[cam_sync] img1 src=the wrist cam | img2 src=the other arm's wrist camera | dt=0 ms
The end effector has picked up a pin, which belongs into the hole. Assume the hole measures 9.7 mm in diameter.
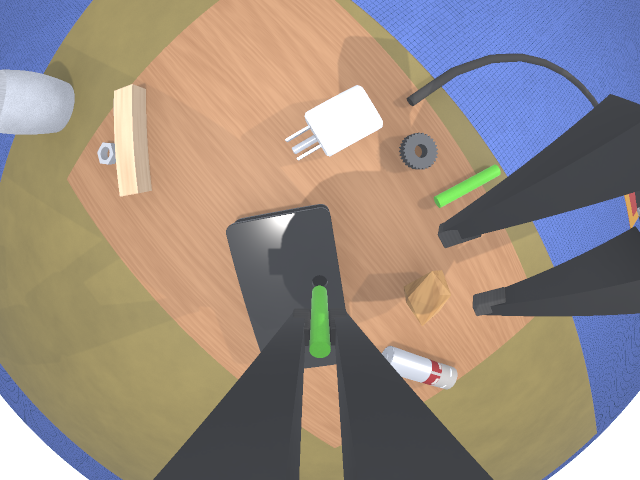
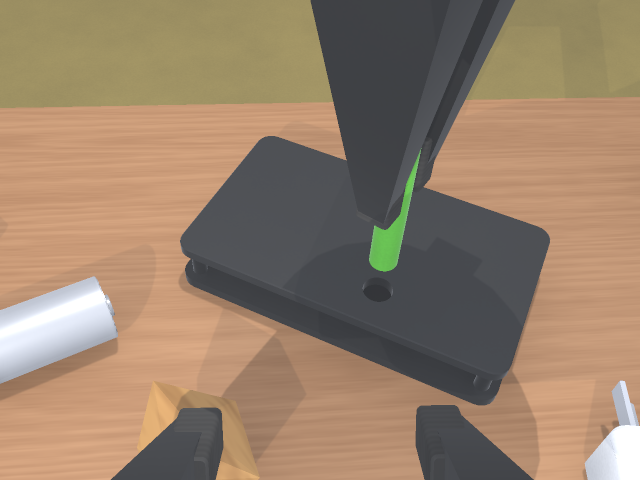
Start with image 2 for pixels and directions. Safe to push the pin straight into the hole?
Yes. It's lined up and straight, so push it straight in.
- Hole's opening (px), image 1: (319, 282)
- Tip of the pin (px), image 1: (319, 292)
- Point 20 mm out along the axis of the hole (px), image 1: (319, 296)
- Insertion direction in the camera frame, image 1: [-0.01, -0.25, 0.97]
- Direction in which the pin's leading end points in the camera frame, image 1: [0.00, -0.25, 0.97]
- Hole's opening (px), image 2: (377, 289)
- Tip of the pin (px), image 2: (383, 260)
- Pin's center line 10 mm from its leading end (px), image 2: (387, 238)
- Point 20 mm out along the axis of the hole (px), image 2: (385, 249)
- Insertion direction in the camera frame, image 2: [-0.04, 0.65, 0.76]
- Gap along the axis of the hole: 15 mm
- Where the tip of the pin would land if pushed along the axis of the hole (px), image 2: (378, 289)
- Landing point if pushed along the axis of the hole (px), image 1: (319, 282)
